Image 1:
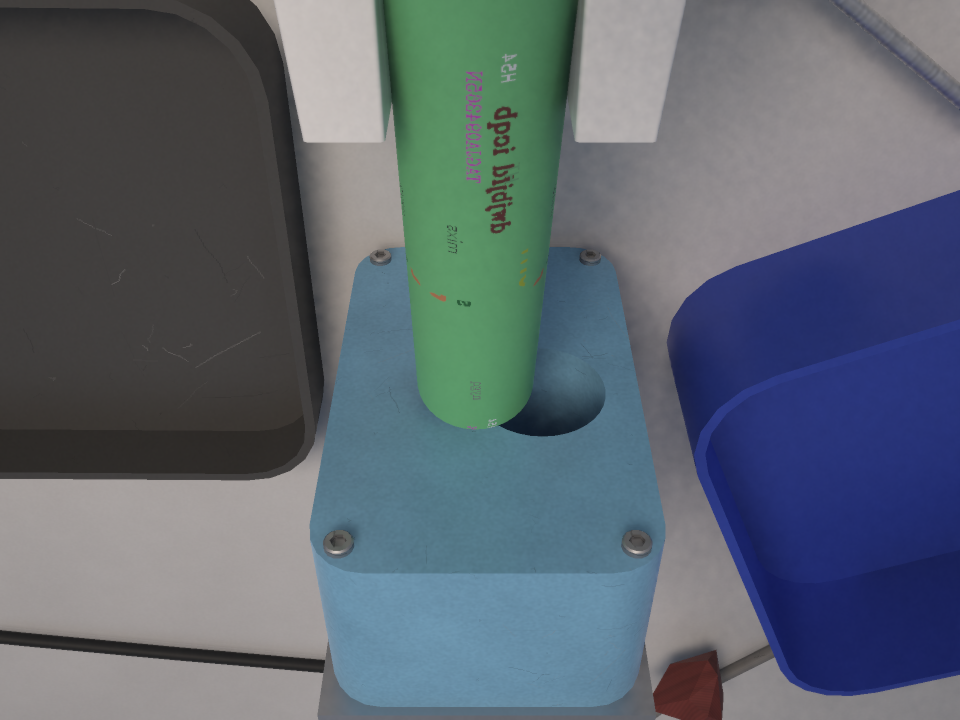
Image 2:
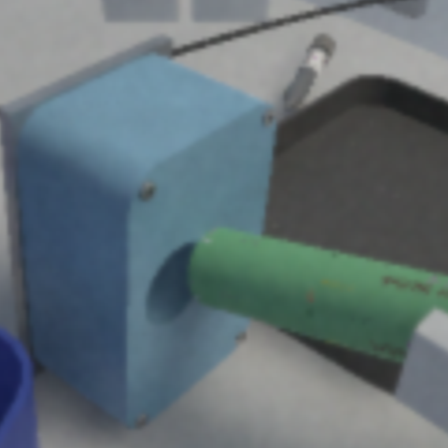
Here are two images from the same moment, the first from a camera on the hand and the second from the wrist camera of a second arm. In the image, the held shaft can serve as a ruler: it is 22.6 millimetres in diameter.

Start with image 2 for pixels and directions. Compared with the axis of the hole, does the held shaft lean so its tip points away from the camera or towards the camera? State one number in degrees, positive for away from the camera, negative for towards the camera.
14
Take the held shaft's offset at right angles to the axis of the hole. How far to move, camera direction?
8.2 mm toward the camera.
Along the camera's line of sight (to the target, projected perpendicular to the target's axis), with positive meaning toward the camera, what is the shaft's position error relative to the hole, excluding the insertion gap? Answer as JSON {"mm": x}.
{"mm": -8.2}
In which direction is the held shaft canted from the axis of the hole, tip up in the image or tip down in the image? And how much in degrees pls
down, 12 deg
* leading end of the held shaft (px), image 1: (475, 377)
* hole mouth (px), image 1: (539, 389)
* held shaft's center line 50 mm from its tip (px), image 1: (477, 204)
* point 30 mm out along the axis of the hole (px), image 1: (546, 262)
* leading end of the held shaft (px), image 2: (215, 267)
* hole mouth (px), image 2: (176, 284)
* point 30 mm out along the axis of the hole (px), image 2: (264, 336)
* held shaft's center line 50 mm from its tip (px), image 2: (368, 305)
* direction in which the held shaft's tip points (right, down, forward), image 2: [-0.73, -0.16, 0.66]
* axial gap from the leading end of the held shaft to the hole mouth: 3.6 mm
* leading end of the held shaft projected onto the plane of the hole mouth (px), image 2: (205, 261)
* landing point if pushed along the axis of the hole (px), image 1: (475, 391)
